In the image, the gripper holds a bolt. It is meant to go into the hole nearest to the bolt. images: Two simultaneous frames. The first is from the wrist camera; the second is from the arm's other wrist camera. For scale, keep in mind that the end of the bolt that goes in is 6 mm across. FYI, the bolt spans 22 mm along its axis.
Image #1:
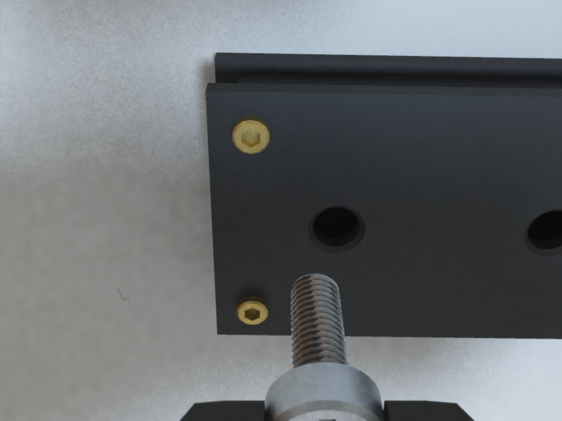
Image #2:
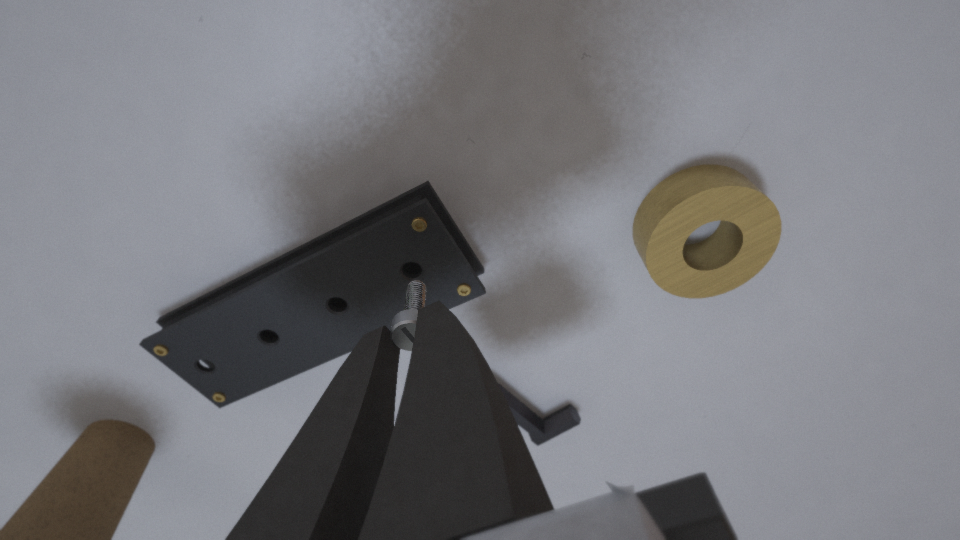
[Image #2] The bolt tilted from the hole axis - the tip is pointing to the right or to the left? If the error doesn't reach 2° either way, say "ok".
ok
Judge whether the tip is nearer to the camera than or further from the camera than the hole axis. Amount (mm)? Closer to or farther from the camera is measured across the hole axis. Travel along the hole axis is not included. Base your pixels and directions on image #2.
Nearer, 3 mm
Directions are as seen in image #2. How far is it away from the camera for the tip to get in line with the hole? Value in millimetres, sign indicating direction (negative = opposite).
3
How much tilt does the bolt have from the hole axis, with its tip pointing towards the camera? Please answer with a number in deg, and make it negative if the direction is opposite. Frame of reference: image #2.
0
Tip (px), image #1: (314, 290)
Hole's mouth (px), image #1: (336, 230)
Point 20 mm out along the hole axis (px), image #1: (350, 330)
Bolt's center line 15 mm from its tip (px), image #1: (321, 385)
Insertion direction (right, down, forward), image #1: [0.00, -0.52, 0.85]
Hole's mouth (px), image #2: (411, 271)
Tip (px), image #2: (416, 287)
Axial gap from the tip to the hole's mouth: 12 mm
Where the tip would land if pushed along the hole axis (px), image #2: (419, 265)
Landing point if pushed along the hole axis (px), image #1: (310, 235)
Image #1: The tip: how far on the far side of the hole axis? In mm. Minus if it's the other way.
0
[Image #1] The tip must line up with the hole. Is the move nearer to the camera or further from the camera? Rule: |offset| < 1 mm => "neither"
neither
